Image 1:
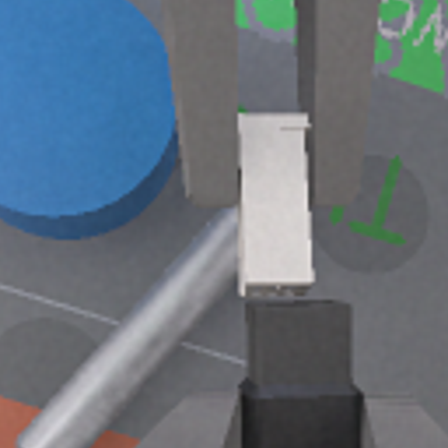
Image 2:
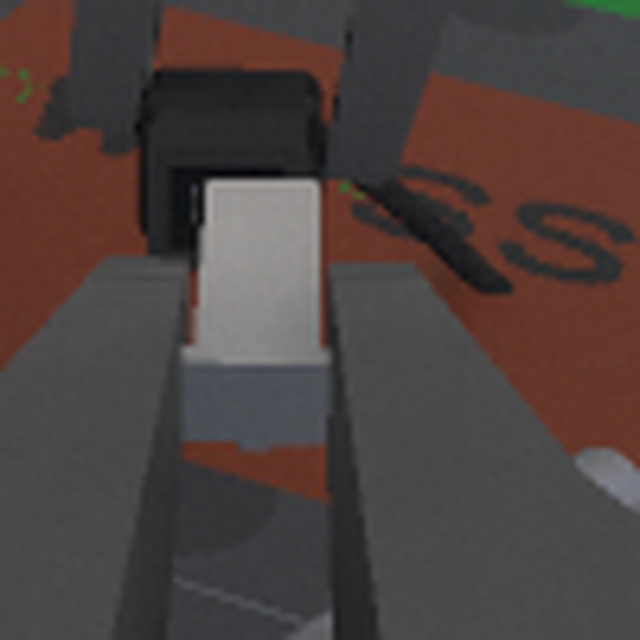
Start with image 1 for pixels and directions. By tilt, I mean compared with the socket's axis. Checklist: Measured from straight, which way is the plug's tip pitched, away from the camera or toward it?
The tip is pitched 18° toward the camera.

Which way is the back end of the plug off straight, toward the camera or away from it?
Away from the camera, by 18°.

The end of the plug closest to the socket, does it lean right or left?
It leans right.

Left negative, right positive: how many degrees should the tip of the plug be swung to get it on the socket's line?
-2°

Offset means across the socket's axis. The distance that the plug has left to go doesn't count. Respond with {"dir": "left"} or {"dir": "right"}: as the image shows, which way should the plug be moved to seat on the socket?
{"dir": "right"}

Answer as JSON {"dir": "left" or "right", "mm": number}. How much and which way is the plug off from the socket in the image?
{"dir": "left", "mm": 3}
